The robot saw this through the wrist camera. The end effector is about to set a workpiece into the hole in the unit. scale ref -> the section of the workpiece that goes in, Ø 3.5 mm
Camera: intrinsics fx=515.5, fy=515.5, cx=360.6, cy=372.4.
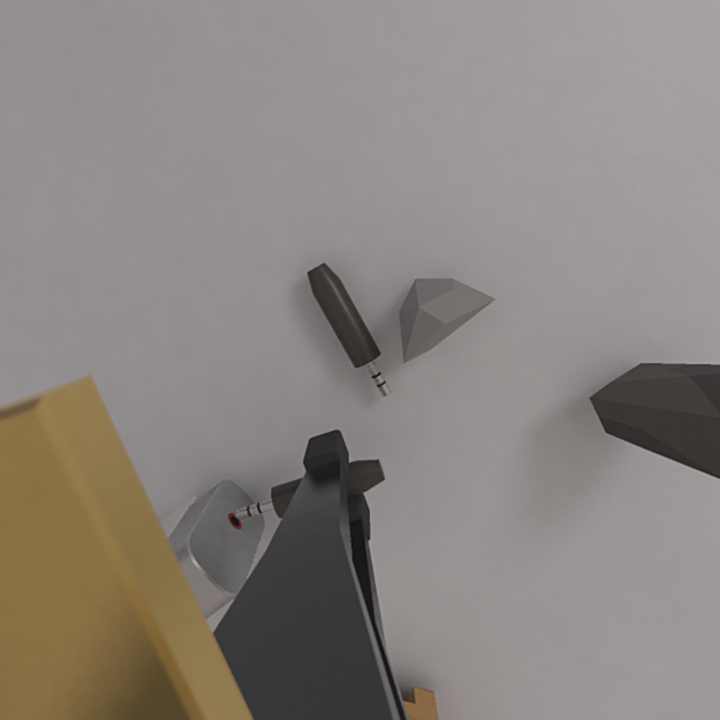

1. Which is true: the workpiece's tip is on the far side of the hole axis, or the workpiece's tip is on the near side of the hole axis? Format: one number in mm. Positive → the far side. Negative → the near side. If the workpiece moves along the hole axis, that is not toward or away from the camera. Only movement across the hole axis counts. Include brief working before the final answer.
Tip at [236, 515], hole at [234, 521]
Gap along the axis ≈ 3.9 mm
Pushed straight in, it lands at [227, 522]
Its miss has a component of 6.5 px to the near side
Scale that way ≈ 1.56 px/mm
Offset = 6.5 / 1.56 = 4.2 mm
So: -4.2
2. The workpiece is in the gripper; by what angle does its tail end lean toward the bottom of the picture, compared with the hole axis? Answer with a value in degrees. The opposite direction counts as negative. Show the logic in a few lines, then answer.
Tip at [236, 515]
30 mm back along its center line: [324, 487]
If it were straight, that would be at [307, 460]
The difference has a component of 31.7 px toward the bottom of the picture
At about 3.18 px/mm, that's 31.7 / 3.18 = 10.0 mm
Its tail end leans asin(10.0 / 30) = 19° that way, so its tip points toward the top of the picture
So: 19
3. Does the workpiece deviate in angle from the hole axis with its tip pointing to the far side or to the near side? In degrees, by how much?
Near side, 5°
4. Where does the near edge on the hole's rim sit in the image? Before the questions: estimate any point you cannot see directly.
[232, 523]
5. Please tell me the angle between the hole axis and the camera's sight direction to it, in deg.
62°
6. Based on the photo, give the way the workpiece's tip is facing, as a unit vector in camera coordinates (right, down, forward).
[-0.95, 0.31, 0.07]
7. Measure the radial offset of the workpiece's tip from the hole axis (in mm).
4.3 mm
